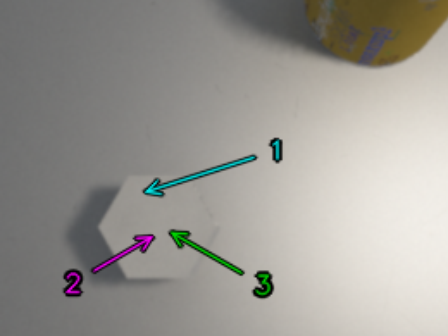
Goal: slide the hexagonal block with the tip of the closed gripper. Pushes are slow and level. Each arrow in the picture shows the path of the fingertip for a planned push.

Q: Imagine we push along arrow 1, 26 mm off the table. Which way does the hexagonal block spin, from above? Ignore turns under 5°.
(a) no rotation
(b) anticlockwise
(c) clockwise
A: b
